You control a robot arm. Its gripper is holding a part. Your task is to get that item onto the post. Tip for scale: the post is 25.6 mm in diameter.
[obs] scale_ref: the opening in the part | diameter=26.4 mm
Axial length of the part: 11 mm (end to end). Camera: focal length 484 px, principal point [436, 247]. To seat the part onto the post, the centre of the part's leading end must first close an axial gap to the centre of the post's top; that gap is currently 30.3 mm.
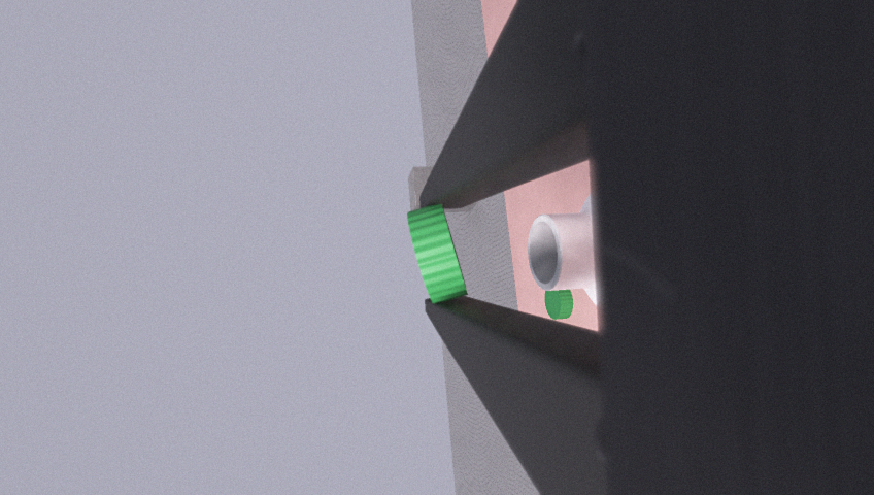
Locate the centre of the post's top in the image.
[542, 252]
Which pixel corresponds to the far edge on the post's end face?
[527, 252]
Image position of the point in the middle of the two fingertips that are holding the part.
[442, 253]
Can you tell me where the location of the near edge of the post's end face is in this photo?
[560, 251]
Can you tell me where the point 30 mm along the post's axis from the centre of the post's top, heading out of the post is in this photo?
[456, 257]
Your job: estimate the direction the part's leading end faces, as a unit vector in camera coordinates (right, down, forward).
[0.96, -0.28, -0.05]
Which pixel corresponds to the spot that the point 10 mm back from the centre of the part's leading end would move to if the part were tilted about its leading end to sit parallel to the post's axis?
[423, 249]
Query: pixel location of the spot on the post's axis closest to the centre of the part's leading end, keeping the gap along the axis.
[454, 257]
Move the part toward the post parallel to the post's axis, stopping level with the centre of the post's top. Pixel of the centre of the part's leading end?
[542, 244]
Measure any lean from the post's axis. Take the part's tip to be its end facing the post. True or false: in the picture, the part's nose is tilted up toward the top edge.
True
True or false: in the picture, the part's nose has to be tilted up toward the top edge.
False
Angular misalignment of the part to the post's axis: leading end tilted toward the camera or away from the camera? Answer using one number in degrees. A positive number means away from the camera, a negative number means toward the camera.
-16
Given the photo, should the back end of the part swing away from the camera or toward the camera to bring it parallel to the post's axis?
toward
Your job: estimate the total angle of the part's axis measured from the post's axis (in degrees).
20 deg
